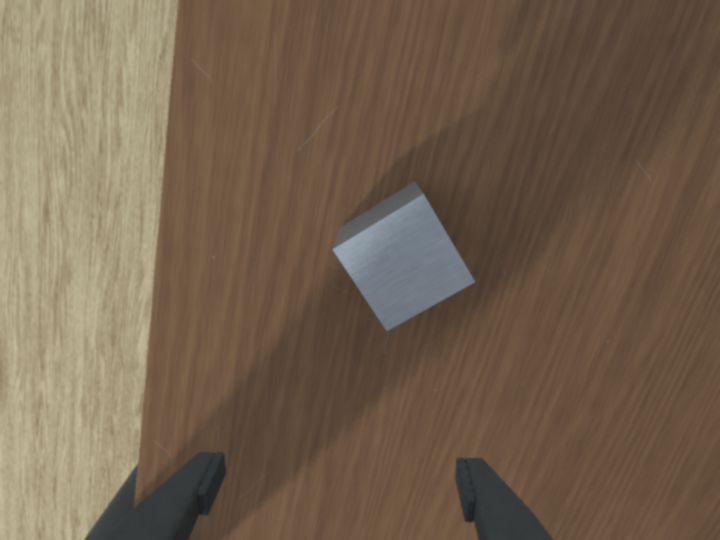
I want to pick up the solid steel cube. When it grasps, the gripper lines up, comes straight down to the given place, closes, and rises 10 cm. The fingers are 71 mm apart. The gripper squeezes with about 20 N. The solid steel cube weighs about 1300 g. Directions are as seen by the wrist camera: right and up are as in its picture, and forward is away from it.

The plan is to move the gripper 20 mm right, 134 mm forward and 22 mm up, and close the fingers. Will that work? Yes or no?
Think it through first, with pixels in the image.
Open fingertips: [323, 333] and [442, 334]
Their height above the table: 35 mm
Way in: clear.
Between the pads: nothing. They close 7 mm to the side of it.
Answer: No

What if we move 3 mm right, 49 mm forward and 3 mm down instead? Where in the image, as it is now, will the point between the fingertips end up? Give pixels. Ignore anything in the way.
[351, 421]

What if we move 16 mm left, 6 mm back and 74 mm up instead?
[284, 221]

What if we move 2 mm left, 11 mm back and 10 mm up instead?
[329, 447]

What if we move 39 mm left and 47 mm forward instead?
[250, 416]

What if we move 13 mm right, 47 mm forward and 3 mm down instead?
[376, 423]

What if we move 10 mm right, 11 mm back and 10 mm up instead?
[374, 445]

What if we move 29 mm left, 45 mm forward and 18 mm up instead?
[273, 372]
